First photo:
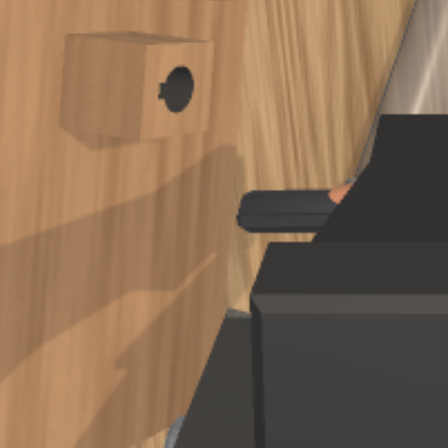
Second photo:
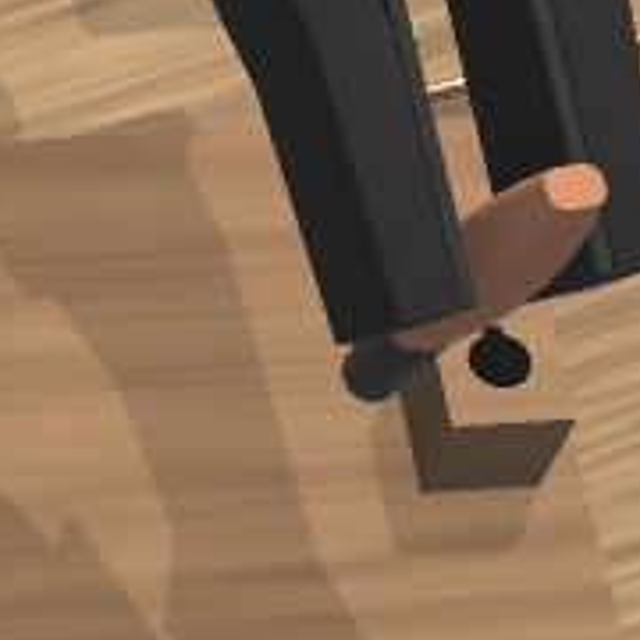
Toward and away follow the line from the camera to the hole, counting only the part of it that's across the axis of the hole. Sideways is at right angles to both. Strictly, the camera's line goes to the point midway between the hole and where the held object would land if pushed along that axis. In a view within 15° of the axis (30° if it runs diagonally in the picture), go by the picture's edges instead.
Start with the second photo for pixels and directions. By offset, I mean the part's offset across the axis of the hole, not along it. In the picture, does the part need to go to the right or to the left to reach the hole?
It needs to go to the right.
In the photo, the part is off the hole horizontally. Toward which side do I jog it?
The right side
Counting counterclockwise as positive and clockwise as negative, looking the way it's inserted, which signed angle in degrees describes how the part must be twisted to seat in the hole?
-10.5°
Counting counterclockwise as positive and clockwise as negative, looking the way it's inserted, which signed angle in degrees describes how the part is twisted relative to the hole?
10.5°
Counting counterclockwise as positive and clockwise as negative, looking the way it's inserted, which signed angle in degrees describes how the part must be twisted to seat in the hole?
-10.5°
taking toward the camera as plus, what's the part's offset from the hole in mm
+15 mm
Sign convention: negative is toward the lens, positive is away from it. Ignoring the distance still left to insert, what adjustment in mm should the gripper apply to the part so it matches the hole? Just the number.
15
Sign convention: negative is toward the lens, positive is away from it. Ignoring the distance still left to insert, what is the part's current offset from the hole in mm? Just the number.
-15
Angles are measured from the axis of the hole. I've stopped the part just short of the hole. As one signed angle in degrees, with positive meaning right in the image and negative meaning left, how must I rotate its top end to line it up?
-13.1°
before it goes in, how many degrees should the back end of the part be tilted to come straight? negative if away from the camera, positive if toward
-5.7°
